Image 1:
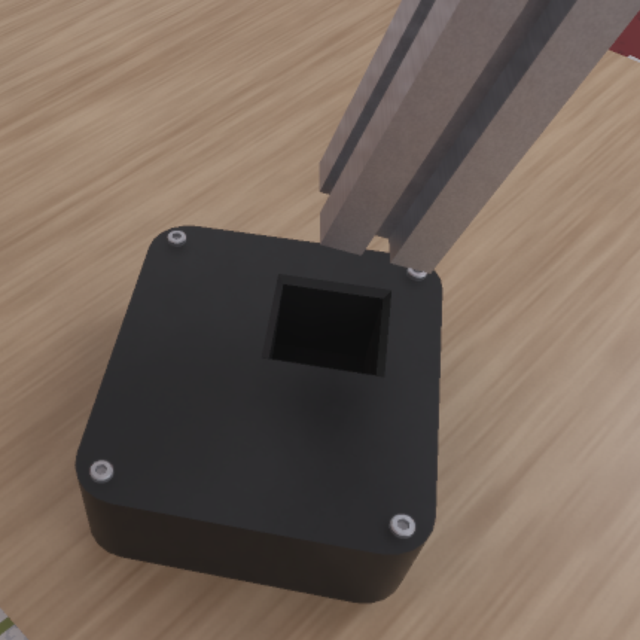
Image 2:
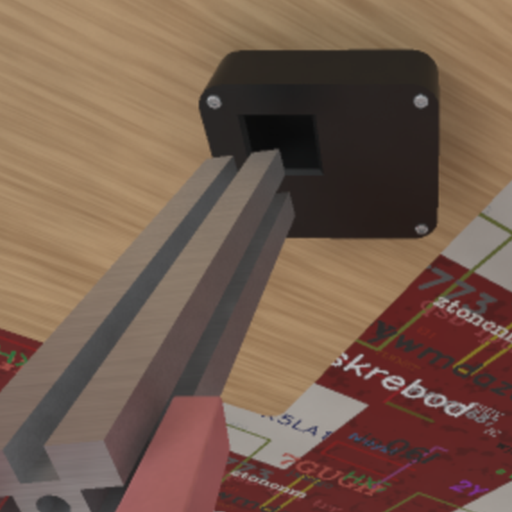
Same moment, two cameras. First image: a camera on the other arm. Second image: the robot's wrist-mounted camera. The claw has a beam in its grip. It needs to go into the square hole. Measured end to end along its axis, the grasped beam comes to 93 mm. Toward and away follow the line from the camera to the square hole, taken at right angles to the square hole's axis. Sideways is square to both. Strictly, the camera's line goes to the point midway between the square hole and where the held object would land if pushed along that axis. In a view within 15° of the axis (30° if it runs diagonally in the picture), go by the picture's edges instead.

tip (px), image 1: [373, 217]
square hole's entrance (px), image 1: [328, 322]
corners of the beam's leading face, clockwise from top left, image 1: [319, 163], [421, 192], [430, 273], [319, 244]
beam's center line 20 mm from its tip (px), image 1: [435, 119]
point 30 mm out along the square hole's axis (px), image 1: [357, 197]
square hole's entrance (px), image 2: [282, 145]
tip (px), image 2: [251, 187]
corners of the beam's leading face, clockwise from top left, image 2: [206, 158], [279, 149], [295, 215], [225, 224]
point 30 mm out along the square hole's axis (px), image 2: [259, 212]
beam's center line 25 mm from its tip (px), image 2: [223, 233]
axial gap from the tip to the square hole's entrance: 24.1 mm
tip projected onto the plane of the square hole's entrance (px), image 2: [270, 136]
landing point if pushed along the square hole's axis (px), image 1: [348, 314]
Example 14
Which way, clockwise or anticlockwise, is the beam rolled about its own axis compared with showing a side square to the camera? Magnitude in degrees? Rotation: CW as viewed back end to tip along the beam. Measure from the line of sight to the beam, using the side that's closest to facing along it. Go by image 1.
24° anticlockwise
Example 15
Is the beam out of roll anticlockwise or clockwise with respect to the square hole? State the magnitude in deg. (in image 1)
8° anticlockwise
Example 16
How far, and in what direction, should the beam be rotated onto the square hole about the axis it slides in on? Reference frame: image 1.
8 degrees clockwise
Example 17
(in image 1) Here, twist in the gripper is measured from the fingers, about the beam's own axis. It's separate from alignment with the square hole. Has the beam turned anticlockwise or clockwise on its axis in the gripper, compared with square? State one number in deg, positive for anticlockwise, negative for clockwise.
8
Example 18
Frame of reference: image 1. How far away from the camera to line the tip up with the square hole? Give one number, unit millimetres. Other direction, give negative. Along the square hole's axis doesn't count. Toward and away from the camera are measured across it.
-3.3
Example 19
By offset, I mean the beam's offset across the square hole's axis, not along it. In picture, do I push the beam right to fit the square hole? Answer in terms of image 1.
No
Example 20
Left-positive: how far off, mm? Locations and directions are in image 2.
4.2 mm
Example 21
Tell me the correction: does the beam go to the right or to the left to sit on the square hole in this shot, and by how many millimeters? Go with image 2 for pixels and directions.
To the right, 4.2 millimeters
